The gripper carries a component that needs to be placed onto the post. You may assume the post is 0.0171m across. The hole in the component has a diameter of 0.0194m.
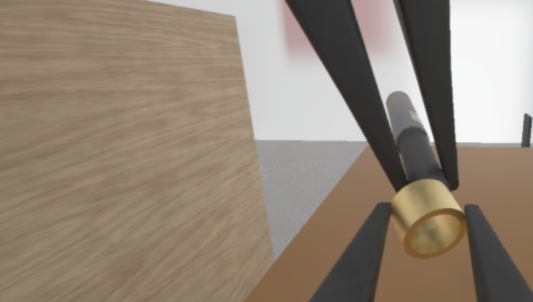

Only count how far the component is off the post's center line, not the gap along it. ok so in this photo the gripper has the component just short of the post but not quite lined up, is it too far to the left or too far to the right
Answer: too far to the left
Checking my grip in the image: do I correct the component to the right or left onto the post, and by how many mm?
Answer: Right, 6.0 mm
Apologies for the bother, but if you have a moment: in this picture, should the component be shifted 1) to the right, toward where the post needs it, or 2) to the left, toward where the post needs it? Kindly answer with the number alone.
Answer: 1
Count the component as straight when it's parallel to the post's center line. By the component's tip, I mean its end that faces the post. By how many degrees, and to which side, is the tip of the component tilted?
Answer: 9° to the left
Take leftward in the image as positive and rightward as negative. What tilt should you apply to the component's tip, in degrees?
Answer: -9°
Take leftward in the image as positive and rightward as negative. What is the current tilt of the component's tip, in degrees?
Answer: 9°
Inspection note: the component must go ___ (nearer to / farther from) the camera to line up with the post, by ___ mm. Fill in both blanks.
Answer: Farther from, 2.7 mm
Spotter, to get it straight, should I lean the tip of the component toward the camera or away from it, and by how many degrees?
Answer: Away from the camera, 16°
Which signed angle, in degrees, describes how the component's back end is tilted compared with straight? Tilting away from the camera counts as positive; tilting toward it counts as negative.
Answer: +16°
